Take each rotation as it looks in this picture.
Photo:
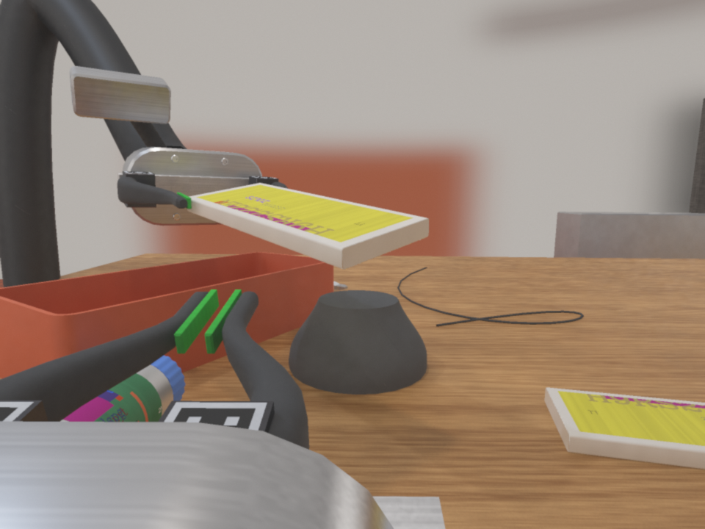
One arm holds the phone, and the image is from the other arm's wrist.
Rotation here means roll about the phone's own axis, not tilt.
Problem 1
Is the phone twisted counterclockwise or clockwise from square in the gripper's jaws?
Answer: counterclockwise
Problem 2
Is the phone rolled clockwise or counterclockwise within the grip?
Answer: counterclockwise
